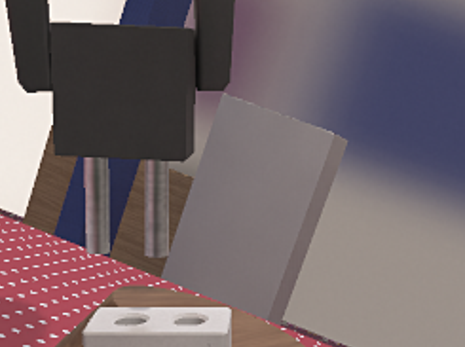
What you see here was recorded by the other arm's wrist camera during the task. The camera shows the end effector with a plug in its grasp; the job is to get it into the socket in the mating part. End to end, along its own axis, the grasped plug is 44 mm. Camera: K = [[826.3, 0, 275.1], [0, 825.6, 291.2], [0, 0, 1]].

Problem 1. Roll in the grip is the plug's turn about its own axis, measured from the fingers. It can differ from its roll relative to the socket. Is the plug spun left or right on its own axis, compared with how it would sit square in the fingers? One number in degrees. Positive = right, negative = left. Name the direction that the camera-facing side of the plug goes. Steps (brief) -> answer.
Across its tip, its midline runs from (87, 251) to (167, 255)
Square in the fingers, that would run from (85, 253) to (168, 252)
So it's rolled about 14° left
Final answer: -14
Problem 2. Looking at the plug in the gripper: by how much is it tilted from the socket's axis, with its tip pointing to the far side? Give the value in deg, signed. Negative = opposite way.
0
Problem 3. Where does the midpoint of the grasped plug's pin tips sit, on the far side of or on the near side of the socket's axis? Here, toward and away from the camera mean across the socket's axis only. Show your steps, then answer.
Tip at (127, 253), socket at (159, 319)
Gap along the axis ≈ 12.9 mm
Pushed straight in, it lands at (130, 313)
Its miss has a component of 7.2 px to the far side
Scale that way ≈ 1.52 px/mm
Offset = 7.2 / 1.52 = 4.7 mm
Final answer: Far side
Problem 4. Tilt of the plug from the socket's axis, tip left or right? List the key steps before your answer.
Tip at (127, 253)
30 mm back along its center line: (126, 102)
If it were straight, that would be at (119, 102)
The difference has a component of 7.0 px right
At about 5.26 px/mm, that's 7.0 / 5.26 = 1.3 mm
Its back end leans asin(1.3 / 30) = 2° that way, so its tip points left
Final answer: Left
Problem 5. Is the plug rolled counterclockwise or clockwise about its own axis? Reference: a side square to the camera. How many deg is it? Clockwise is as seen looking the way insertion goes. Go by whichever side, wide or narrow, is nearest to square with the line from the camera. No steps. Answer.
12° clockwise
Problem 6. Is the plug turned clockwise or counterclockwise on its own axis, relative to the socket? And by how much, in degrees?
2° clockwise
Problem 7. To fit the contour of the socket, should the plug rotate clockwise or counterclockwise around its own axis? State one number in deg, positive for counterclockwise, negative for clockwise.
2
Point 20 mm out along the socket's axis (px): (155, 222)
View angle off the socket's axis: 72°
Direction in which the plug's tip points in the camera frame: [-0.04, 0.96, 0.28]
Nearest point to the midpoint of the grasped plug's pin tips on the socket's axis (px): (157, 257)
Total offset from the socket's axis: 7.5 mm
